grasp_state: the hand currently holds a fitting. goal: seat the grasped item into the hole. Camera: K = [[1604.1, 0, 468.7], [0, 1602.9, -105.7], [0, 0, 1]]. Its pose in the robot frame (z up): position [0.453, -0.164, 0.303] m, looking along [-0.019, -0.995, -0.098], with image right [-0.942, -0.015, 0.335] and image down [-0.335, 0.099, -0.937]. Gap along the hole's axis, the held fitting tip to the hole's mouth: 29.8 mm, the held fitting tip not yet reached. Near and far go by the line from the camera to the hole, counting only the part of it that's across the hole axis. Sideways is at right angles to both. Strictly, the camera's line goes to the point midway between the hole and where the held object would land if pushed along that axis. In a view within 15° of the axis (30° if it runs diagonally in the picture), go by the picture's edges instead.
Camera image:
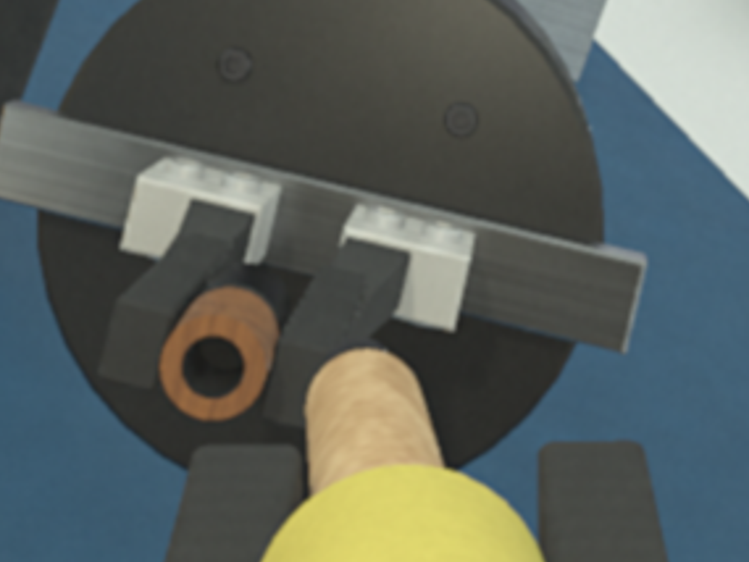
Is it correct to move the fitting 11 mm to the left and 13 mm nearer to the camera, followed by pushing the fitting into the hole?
No. That move goes the wrong way. Swing the fitting's tail end 6 degrees to the left and 3 degrees further from the camera, pivoting on its tip. Shift the fitting 11 mm to the left and 13 mm further from the camera. Then guide it straight in.

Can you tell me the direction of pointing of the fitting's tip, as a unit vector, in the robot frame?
[0.08, -0.98, -0.16]

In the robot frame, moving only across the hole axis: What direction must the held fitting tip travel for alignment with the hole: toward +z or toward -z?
-z

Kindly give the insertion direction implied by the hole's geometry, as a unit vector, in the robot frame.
[-0.02, -0.99, -0.10]

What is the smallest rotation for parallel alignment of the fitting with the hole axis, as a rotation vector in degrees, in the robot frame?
[-3, 1, -6]

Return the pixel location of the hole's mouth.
(213,367)

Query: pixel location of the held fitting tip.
(357,370)

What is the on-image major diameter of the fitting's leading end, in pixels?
70 px

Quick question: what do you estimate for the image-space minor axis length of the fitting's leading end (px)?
67 px

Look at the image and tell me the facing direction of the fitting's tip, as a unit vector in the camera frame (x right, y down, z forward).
[-0.12, 0.02, 0.99]

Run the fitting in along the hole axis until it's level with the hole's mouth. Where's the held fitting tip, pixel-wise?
(377,278)

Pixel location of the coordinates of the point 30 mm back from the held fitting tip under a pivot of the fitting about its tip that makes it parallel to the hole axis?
(324,522)
